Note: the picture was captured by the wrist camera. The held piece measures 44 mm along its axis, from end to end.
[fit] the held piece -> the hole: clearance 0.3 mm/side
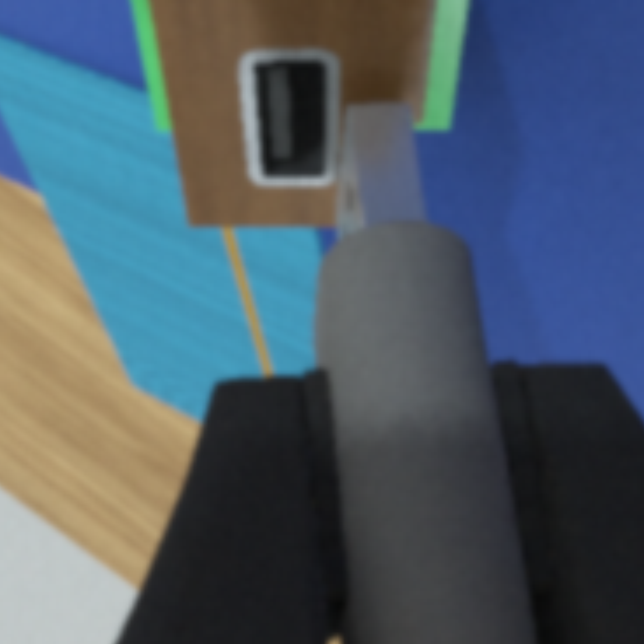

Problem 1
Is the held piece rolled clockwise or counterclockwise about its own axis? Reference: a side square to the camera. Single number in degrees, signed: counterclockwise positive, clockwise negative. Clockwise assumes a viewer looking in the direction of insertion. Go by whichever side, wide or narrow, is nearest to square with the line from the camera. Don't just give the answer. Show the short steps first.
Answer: Across its leading end, its midline runs from [340, 159] to [400, 157]
Square to the camera, that would run from [340, 163] to [400, 153]
So it's rolled about 10° clockwise
So: -10
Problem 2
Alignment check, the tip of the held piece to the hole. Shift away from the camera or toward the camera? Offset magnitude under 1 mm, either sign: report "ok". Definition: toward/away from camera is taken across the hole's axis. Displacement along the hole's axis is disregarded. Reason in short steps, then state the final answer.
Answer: Leading end at [370, 158], hole at [291, 122]
Gap along the axis ≈ 1.5 mm
Pushed straight in, it lands at [370, 142]
Its miss has a component of 19.8 px away from the camera
Scale that way ≈ 9.13 px/mm
Offset = 19.8 / 9.13 = 2.2 mm
So: Toward
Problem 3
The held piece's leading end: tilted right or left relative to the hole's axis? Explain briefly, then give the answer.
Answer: Leading end at [370, 158]
30 mm back along its center line: [416, 531]
If it were straight, that would be at [369, 532]
The difference has a component of 46.8 px right
At about 15.97 px/mm, that's 46.8 / 15.97 = 2.9 mm
Its back end leans asin(2.9 / 30) = 6° that way, so its leading end points left
So: Left
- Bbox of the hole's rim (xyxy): [251, 59, 326, 178]
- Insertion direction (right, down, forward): [0.05, -0.90, 0.43]
